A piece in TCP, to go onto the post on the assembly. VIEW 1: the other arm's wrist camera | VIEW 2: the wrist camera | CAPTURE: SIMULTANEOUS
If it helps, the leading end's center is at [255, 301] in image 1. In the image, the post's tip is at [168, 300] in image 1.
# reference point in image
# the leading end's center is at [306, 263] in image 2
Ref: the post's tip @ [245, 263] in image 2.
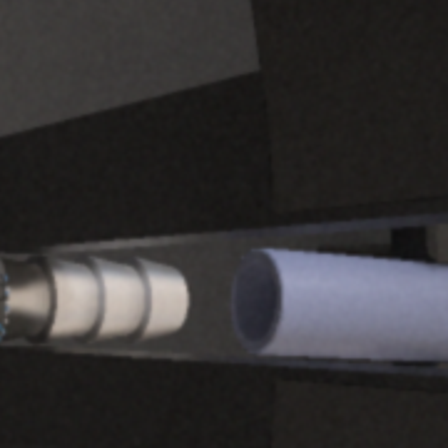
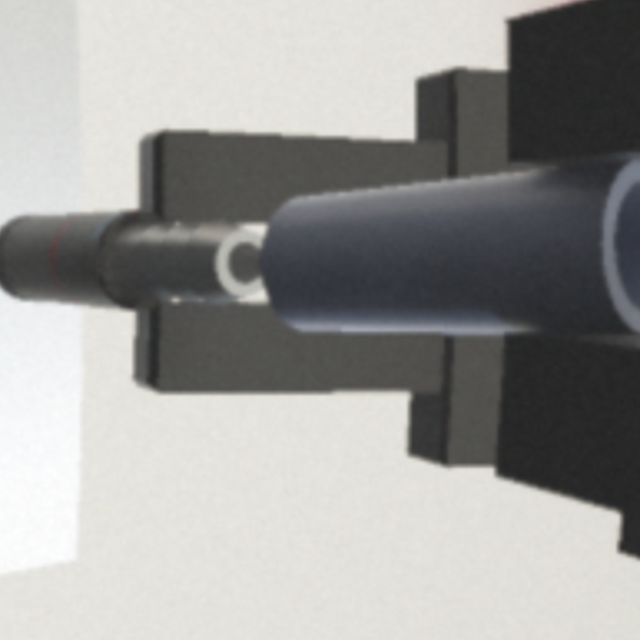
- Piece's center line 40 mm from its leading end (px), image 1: [435, 312]
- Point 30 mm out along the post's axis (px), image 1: [316, 300]
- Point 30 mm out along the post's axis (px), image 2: [385, 265]
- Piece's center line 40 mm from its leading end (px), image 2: [592, 249]
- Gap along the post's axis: 20 mm
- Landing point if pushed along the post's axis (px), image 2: [219, 261]
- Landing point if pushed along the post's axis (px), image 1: [152, 300]
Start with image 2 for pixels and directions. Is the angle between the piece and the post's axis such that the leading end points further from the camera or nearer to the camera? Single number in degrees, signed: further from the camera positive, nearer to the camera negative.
-8.1
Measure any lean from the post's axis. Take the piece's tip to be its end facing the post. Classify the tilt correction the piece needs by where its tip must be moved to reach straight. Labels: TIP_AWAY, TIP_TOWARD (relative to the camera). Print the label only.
TIP_AWAY
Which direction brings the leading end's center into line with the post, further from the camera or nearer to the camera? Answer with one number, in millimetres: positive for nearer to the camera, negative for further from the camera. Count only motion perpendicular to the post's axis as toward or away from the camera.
-4
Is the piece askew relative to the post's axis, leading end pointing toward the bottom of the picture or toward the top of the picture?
Down
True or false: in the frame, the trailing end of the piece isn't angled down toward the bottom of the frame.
True
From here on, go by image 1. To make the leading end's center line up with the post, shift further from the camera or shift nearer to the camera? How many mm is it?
Nearer, 4 mm
